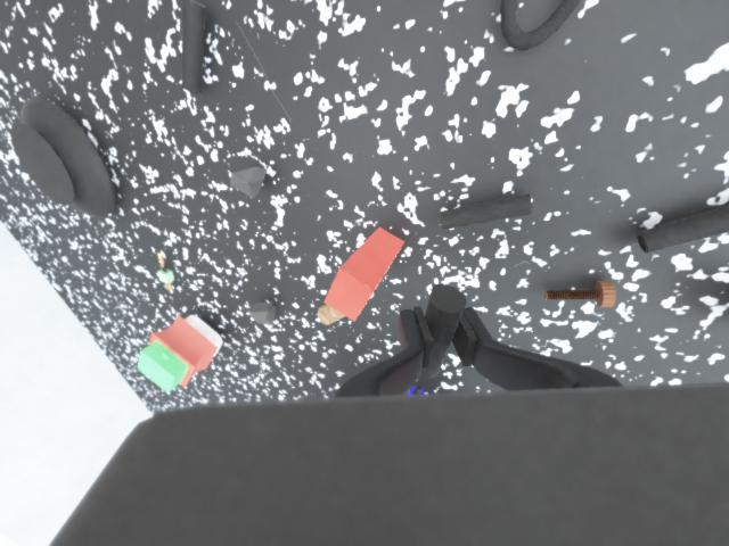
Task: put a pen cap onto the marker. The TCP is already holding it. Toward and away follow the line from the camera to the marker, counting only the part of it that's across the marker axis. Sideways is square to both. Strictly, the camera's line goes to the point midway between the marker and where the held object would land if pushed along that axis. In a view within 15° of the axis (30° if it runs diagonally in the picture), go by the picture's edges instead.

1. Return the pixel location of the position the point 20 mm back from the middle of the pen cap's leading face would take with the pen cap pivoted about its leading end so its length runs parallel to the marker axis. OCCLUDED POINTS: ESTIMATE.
(436, 338)

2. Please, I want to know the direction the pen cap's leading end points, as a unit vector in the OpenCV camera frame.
[0.02, 0.70, 0.72]

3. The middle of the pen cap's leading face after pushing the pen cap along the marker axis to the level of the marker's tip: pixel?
(419, 387)

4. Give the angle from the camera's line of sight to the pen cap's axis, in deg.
29.0

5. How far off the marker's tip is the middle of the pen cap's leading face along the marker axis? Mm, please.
18.4 mm

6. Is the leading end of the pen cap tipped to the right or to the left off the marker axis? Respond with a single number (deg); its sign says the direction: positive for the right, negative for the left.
0.8

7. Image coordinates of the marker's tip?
(419, 387)

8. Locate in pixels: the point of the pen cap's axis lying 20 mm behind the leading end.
(434, 341)

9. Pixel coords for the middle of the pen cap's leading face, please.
(426, 366)

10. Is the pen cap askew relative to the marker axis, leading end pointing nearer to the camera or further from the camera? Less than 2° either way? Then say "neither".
Further

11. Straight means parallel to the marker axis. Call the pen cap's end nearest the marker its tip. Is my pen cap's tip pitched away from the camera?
Yes.

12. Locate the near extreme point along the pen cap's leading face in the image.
(422, 377)

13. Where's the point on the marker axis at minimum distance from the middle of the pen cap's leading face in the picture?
(426, 366)
